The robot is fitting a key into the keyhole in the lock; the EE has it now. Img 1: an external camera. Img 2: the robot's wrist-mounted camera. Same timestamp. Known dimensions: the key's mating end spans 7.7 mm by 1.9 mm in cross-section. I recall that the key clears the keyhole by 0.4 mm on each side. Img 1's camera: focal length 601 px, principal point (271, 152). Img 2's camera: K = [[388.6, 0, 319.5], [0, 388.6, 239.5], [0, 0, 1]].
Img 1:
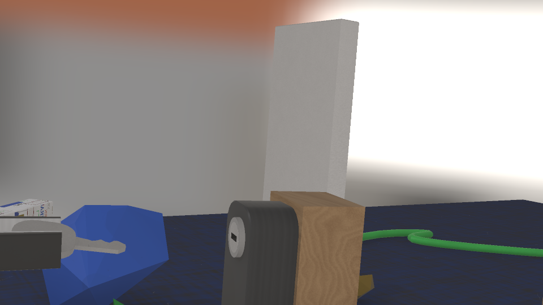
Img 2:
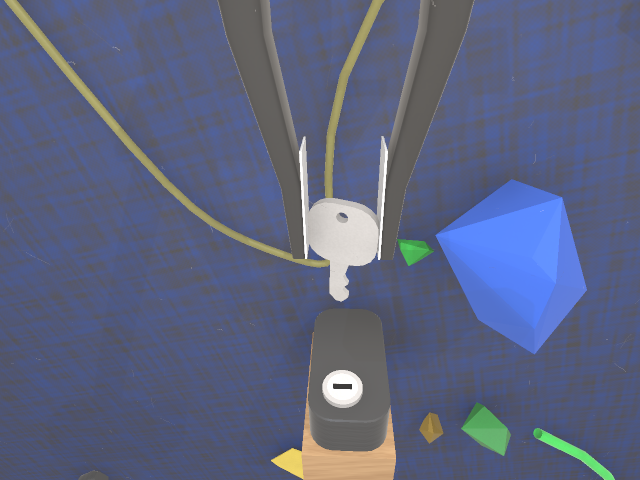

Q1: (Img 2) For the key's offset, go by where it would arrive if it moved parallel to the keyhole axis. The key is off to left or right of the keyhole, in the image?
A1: Left

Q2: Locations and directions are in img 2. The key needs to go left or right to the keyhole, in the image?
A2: Right

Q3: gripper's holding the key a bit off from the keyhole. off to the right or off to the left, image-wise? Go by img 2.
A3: to the left

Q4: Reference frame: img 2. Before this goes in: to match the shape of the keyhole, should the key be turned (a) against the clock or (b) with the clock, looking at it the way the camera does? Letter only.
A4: a

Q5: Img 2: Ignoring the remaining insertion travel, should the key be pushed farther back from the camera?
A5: No.

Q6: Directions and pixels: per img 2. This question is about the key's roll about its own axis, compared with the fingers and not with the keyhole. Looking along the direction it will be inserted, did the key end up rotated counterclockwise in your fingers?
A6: No

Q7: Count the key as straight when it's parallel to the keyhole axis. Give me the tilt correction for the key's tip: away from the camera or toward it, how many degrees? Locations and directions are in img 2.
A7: Toward the camera, 7°

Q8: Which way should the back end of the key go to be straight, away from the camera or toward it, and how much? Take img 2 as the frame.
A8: Away from the camera, 7 degrees.

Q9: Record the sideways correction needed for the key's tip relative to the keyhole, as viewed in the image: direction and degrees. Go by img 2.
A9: Right, 2°

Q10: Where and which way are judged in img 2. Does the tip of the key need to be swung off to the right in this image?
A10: Yes.

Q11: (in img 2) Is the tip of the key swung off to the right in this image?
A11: No.
